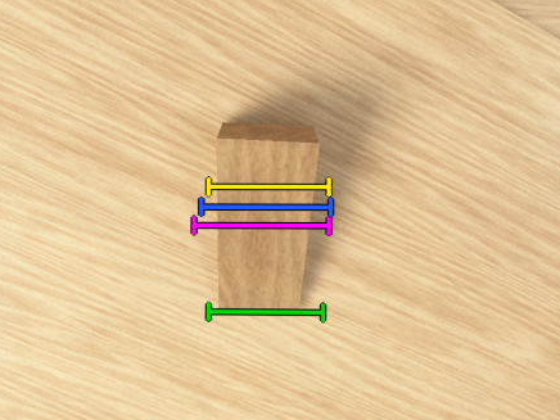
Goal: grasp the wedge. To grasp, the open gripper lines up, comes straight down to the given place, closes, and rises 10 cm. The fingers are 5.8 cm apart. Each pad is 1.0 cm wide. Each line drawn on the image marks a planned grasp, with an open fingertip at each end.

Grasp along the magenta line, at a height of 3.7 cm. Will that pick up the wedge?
No.
